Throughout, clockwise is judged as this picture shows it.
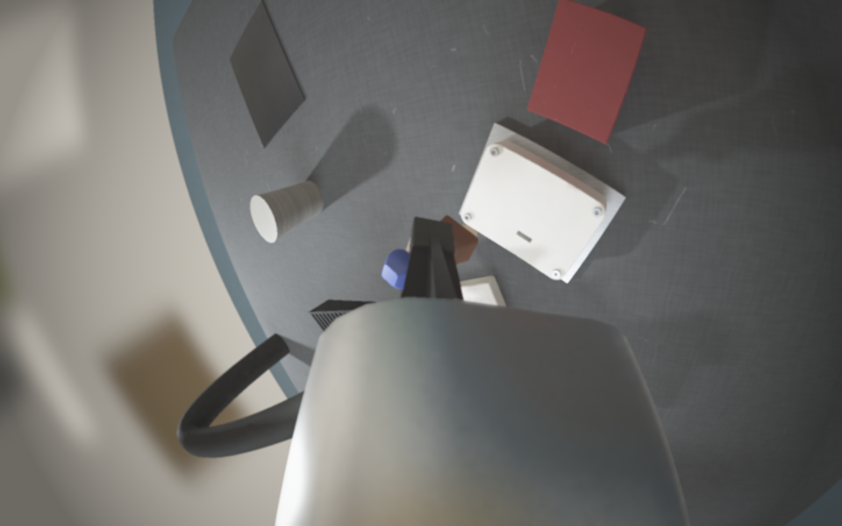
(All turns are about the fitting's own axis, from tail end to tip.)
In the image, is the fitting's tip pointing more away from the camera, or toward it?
Away
